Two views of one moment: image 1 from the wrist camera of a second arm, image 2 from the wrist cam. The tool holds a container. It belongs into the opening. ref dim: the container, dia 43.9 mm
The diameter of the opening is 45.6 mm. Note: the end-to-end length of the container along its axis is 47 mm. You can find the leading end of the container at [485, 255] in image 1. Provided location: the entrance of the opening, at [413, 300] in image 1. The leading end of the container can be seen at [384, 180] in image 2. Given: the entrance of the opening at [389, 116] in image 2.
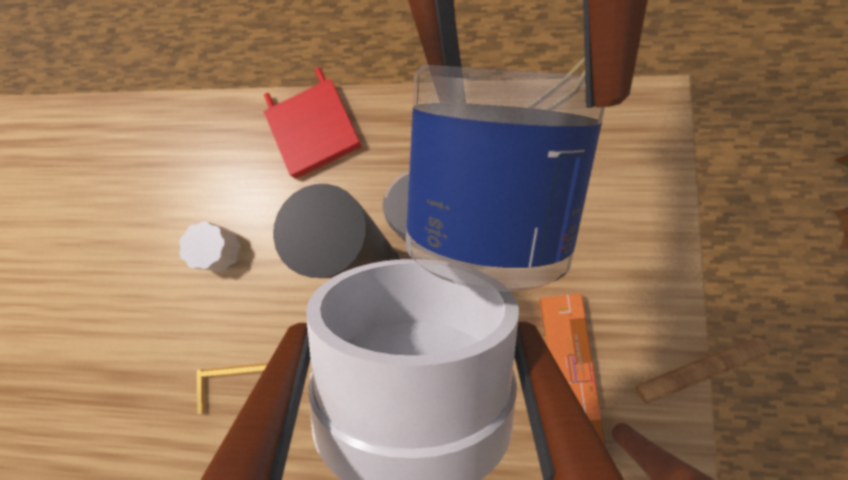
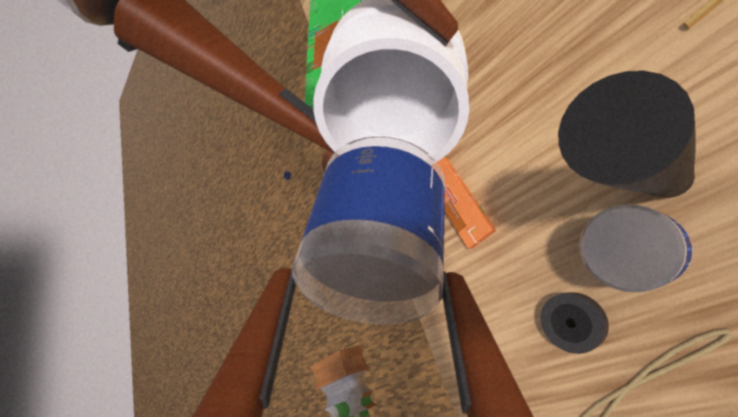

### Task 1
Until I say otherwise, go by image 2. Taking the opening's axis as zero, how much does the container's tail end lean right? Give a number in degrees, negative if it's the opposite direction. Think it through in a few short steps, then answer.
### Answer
Leading end at [384, 180]
30 mm back along its center line: [373, 246]
If it were straight, that would be at [378, 245]
The difference has a component of 5.0 px left
At about 3.17 px/mm, that's 5.0 / 3.17 = 1.6 mm
Its tail end leans asin(1.6 / 30) = 3° that way, so its leading end points right
=> -3

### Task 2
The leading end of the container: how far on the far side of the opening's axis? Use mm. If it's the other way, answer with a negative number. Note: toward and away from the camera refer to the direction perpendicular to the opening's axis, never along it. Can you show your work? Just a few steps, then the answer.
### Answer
Image 2: leading end at [384, 180], opening at [389, 116]
Image 1: leading end at [485, 255], opening at [413, 300]
Let g be the gap along the axis, d the offset away from image 2's camera, and s the offset to the right in image 2
s ≈ 0.7 mm
In image 2 it looks 23.3 mm out along the axis: 0.54 g + 0.84 d = 23.3
In image 1 it looks 12.1 mm out along the axis: 0.88 g + 0.23 d + 0.42 s = 12.1
Solving: g = 7.4 mm, d = 23.0 mm
=> 23.0

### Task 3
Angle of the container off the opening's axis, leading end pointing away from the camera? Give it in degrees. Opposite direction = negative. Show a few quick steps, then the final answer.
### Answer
If it were straight, the container would be seen about 43° from end-on
It's seen about 45° from end-on
Its tail end leans 45 - 43 = 2° away from the camera, so its leading end points toward the camera
=> -2
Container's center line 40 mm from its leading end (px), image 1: [506, 101]
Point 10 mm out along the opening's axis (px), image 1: [413, 263]
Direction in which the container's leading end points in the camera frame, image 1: [-0.06, 0.92, 0.38]
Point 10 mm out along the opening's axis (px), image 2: [387, 133]
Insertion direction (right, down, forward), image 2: [0.10, -0.73, 0.68]
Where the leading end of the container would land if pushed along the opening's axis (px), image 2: [386, 168]
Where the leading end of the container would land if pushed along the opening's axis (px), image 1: [484, 279]

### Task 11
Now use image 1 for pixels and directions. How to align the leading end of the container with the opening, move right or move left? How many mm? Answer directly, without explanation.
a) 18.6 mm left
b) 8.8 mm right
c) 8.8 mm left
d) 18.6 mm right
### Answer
a

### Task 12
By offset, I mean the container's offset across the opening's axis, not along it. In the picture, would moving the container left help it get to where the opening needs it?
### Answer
Yes

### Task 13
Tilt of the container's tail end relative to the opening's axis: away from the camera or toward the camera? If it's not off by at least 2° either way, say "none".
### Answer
none

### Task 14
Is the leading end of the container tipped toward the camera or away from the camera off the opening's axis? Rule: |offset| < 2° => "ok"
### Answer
ok
